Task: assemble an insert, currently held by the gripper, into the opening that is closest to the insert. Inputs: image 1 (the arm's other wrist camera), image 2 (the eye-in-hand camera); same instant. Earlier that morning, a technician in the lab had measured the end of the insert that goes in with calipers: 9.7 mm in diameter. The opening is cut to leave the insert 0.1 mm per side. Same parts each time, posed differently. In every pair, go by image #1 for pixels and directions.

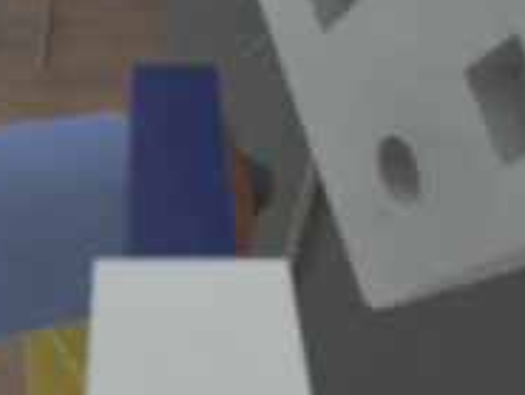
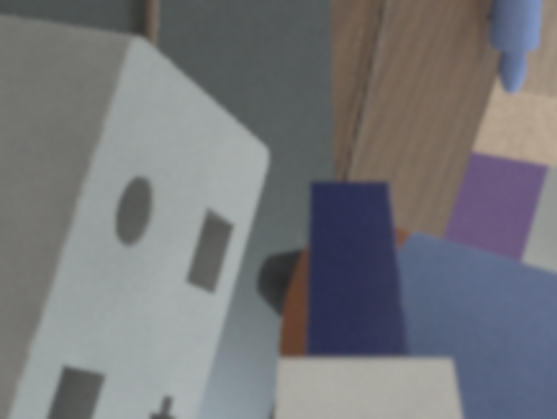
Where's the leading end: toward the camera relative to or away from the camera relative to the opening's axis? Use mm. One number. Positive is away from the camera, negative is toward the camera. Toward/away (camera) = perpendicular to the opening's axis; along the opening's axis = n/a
-3.9
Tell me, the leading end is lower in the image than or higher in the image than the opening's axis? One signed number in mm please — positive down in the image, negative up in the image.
-2.8
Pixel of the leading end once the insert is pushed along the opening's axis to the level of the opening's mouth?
(406, 148)

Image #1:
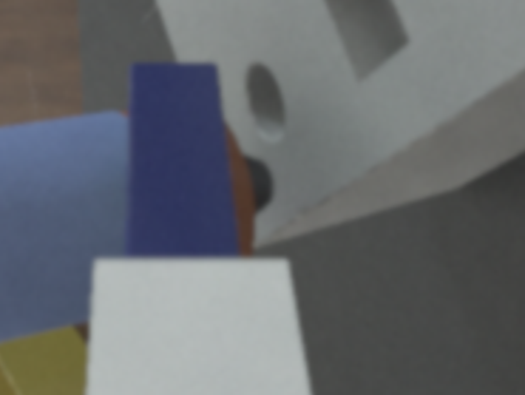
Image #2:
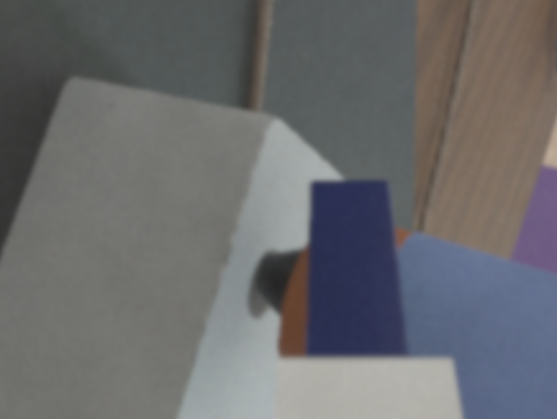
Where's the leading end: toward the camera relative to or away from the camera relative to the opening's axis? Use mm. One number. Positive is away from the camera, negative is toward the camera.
-1.4
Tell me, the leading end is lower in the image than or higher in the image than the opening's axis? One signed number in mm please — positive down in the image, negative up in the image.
9.6
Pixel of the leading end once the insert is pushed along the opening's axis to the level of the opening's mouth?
(288, 175)

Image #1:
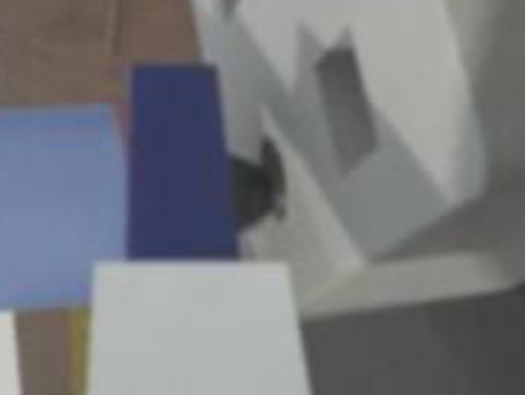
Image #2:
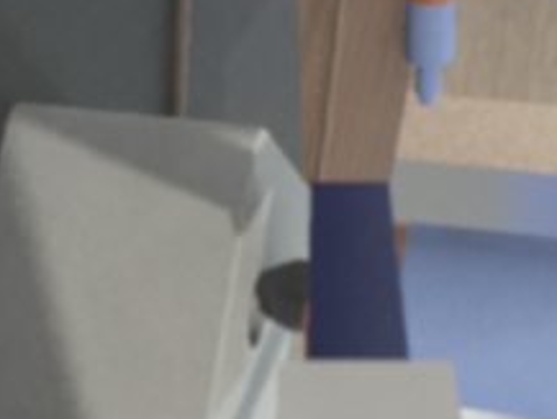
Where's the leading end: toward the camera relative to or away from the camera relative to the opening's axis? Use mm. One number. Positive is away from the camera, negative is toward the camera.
2.1
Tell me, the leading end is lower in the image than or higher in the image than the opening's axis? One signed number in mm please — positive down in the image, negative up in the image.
1.4
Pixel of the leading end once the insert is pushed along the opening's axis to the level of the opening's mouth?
(270, 190)

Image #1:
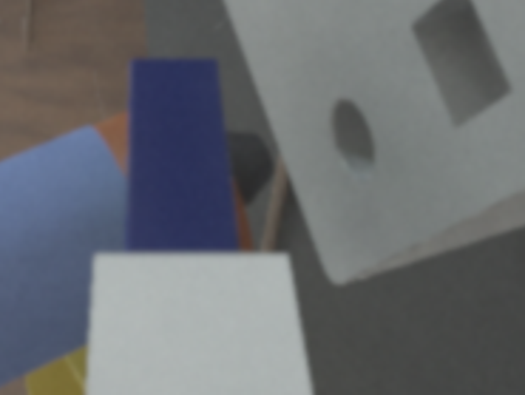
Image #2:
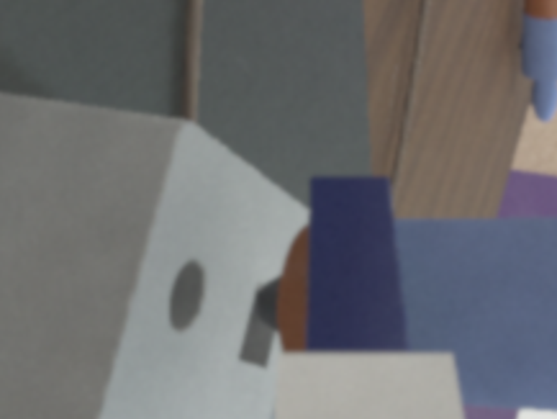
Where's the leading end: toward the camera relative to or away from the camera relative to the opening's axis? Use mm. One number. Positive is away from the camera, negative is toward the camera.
1.6
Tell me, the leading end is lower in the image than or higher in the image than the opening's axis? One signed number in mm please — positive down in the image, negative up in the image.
-1.1
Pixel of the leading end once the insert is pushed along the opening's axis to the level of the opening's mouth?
(343, 131)

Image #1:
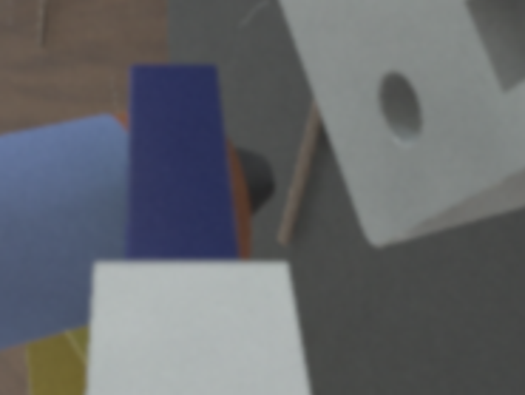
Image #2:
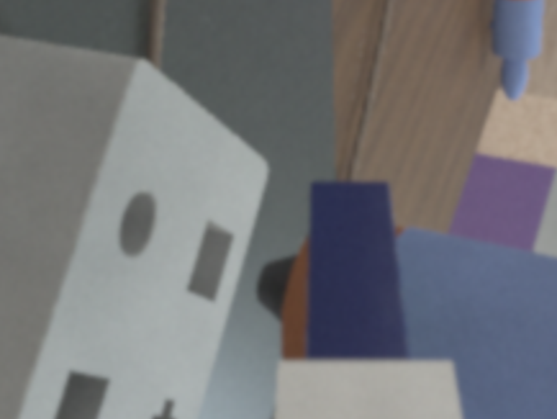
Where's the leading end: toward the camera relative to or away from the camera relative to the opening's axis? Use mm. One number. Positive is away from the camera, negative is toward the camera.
-5.4
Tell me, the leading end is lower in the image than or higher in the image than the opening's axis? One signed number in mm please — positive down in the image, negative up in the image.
4.3
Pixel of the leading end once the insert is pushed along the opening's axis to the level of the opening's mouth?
(428, 135)

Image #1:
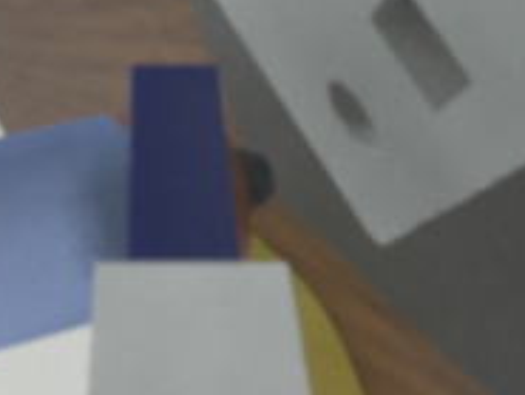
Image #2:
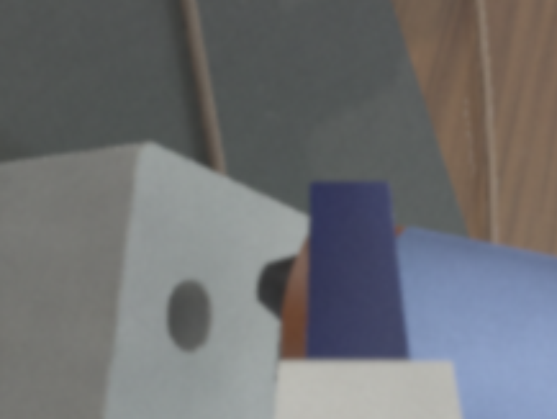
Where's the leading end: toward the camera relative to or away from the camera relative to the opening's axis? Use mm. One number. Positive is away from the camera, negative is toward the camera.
4.0
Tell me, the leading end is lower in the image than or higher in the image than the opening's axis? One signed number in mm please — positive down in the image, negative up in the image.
0.5
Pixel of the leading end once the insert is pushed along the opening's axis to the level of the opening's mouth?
(345, 126)
